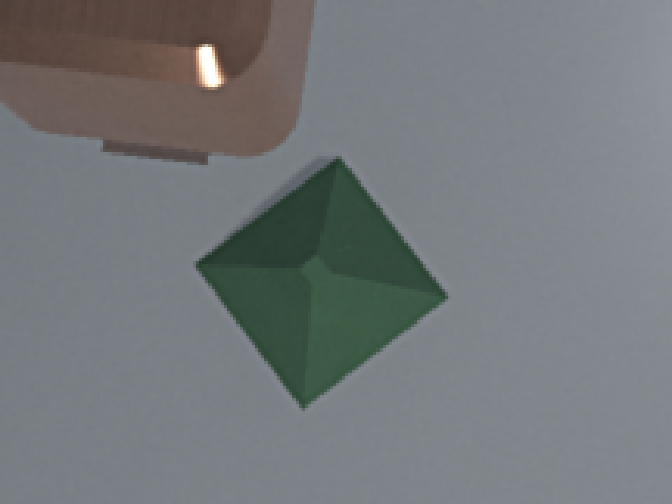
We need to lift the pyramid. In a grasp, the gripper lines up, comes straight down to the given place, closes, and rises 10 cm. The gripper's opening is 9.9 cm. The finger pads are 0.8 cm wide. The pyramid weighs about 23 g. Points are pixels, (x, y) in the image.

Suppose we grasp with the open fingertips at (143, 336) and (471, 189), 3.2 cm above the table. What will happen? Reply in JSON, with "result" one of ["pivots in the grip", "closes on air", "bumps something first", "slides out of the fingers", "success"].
{"result": "closes on air"}
